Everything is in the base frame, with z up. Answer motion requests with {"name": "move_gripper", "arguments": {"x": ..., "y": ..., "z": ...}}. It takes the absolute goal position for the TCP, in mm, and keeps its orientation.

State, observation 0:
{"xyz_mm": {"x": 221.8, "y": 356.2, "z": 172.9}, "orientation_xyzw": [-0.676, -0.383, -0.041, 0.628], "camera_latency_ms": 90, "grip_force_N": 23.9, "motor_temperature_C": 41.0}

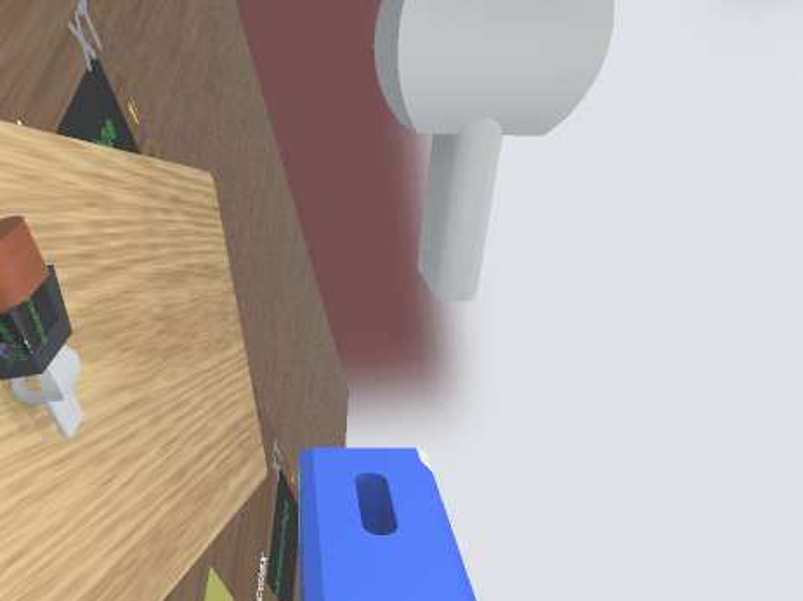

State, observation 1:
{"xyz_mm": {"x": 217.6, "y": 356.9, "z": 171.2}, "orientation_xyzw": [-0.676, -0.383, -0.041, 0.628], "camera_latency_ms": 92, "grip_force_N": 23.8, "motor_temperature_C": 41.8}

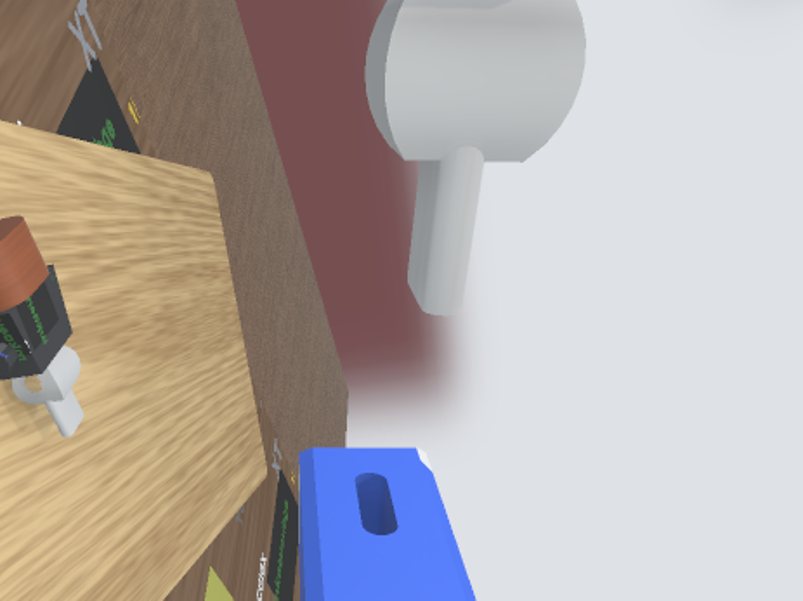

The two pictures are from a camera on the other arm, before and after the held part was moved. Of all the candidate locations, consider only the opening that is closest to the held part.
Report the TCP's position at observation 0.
{"x": 221.8, "y": 356.2, "z": 172.9}

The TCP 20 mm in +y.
{"name": "move_gripper", "arguments": {"x": 217.6, "y": 376.9, "z": 171.2}}

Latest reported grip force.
23.8 N
